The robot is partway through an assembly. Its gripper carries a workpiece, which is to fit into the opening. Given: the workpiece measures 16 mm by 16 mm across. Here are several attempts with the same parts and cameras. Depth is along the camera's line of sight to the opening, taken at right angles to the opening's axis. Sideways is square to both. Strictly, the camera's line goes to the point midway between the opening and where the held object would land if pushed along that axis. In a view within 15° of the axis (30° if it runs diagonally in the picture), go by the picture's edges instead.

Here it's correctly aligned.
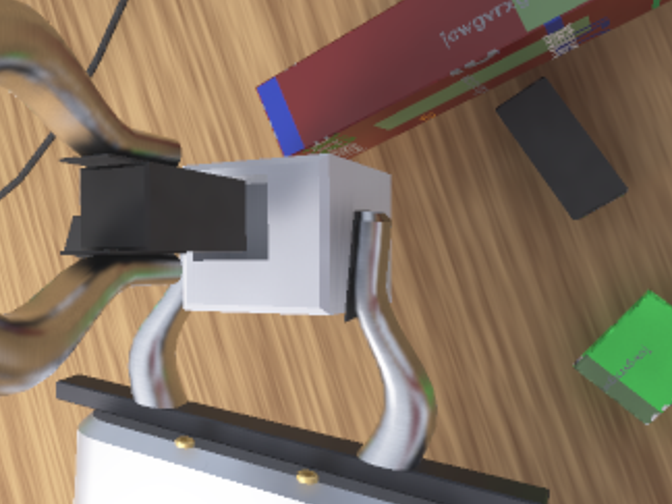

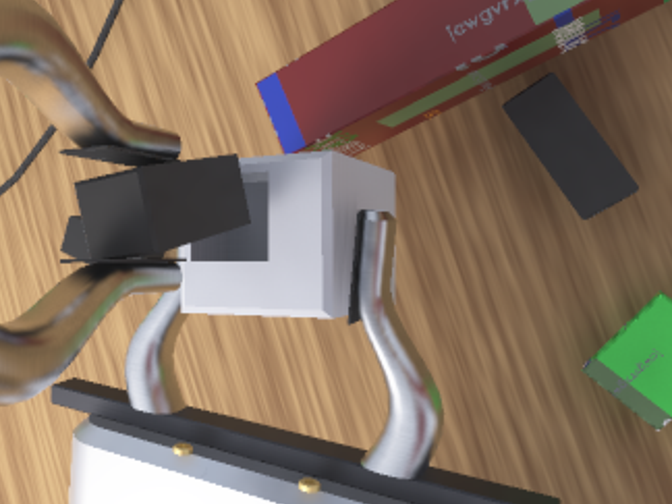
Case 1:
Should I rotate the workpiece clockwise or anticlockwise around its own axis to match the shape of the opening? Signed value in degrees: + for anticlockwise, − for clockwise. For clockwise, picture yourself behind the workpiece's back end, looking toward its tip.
-7
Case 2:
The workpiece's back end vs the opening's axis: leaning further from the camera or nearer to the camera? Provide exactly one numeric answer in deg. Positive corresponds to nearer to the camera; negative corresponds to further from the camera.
+2
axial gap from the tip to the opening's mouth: 2 mm

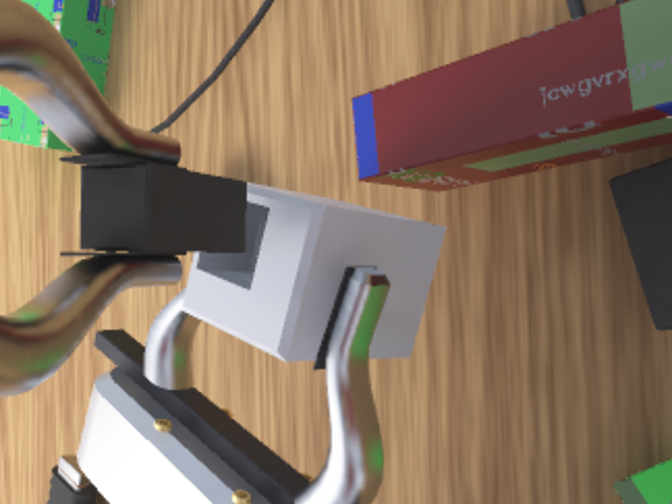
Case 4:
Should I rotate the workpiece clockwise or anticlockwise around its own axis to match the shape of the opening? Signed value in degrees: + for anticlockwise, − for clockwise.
-14
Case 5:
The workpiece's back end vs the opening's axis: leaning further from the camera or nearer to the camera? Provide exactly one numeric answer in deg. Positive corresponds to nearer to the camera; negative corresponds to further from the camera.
+19
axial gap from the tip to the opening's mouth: 10 mm

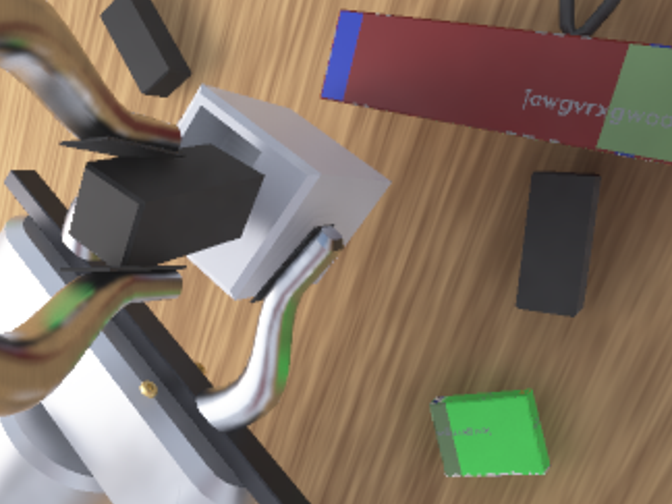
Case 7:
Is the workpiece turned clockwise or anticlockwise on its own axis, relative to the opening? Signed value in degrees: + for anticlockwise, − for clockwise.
+8
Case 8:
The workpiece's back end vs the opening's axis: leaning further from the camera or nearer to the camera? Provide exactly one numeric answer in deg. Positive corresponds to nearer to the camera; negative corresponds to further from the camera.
-5
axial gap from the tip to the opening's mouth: 4 mm

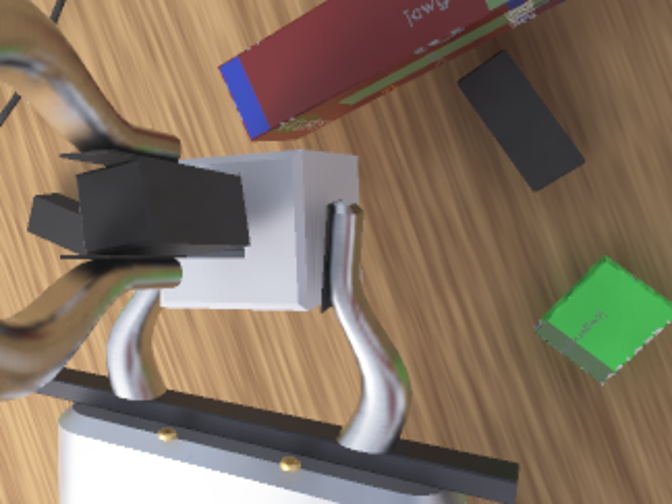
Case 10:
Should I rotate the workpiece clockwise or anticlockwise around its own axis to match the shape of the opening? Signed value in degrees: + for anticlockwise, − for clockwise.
-8
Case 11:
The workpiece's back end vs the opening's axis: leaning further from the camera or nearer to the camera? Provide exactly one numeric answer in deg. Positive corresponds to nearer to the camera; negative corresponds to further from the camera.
-3
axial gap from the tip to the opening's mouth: 3 mm

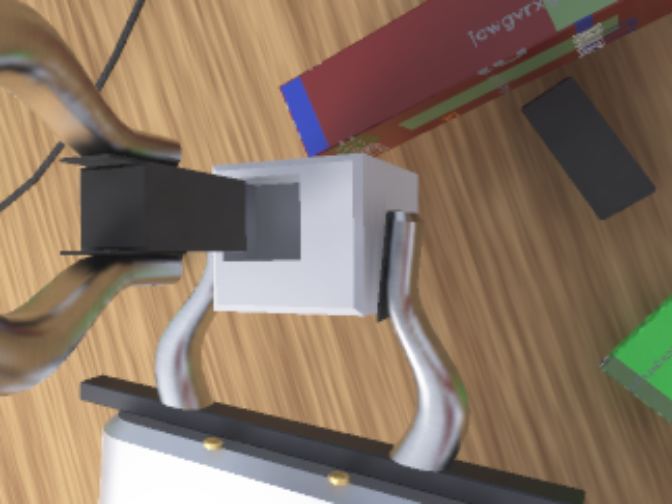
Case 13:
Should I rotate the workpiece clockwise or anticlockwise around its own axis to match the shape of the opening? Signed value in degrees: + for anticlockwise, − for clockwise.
0
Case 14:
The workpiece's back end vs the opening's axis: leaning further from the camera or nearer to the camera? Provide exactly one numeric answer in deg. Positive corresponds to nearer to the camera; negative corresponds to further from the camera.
0
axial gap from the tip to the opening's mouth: 10 mm

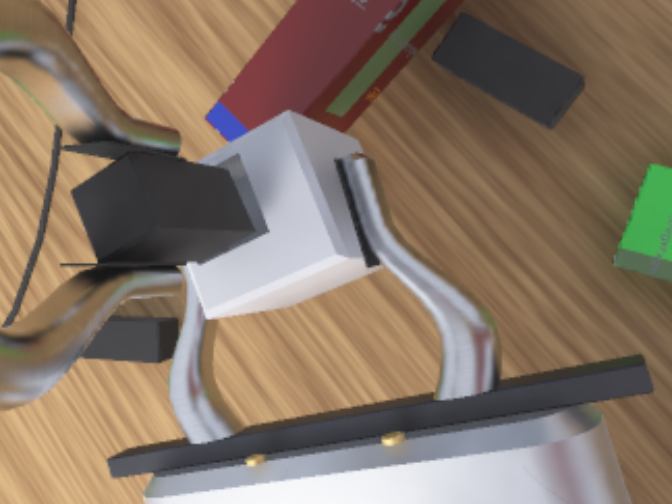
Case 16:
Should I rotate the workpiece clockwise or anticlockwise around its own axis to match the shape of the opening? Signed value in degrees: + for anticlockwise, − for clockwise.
-3
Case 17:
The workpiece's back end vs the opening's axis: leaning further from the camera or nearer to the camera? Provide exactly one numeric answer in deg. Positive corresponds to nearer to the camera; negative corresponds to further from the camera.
+1
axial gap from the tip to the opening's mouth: 3 mm

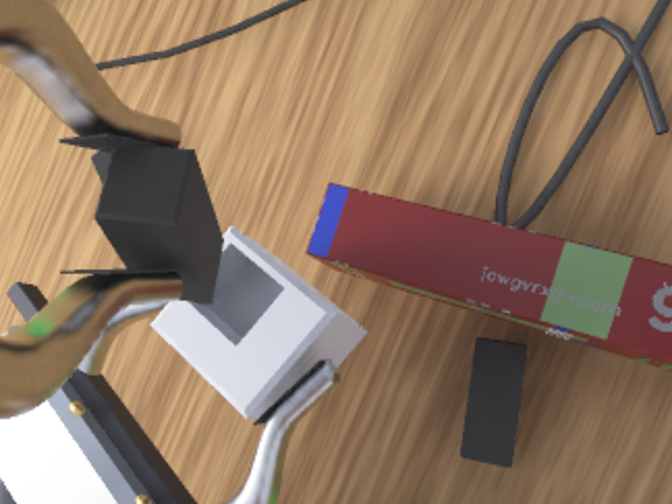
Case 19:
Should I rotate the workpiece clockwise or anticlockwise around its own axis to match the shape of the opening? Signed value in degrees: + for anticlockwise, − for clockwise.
-35
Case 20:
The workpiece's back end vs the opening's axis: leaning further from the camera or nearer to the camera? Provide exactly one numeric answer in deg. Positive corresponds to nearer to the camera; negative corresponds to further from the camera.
+4
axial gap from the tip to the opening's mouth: 30 mm
